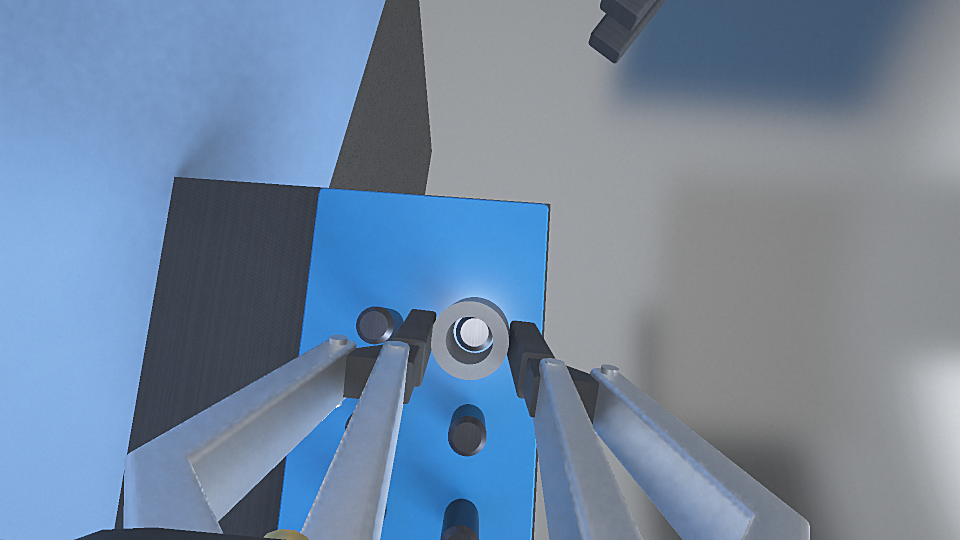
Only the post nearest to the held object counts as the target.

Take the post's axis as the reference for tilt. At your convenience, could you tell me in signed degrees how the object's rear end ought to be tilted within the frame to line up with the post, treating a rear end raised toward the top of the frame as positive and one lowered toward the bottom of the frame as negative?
+8°
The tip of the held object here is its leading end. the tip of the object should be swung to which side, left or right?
left
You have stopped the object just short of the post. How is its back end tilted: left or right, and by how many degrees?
Left, 5°
